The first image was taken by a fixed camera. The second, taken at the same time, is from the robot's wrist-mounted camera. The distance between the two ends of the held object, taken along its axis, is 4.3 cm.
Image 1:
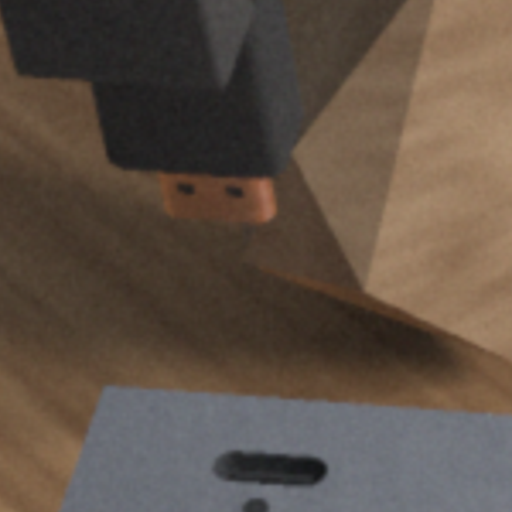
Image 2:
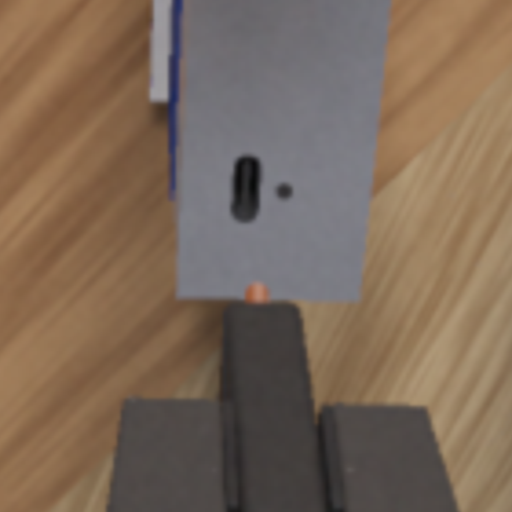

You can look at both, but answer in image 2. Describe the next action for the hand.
It's lined up and straight, so push it straight in.
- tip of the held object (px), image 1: [221, 211]
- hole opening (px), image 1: [270, 468]
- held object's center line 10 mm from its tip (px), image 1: [200, 111]
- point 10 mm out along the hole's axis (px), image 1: [251, 377]
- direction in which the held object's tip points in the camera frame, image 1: [0.03, 0.69, 0.72]
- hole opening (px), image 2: [246, 189]
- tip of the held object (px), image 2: [255, 316]
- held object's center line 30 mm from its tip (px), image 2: [273, 500]
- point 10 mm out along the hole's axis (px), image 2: [250, 233]
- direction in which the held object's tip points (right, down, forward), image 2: [0.00, -0.59, 0.81]
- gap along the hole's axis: 27.1 mm
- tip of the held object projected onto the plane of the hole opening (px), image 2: [243, 188]
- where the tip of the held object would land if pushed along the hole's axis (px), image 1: [273, 466]
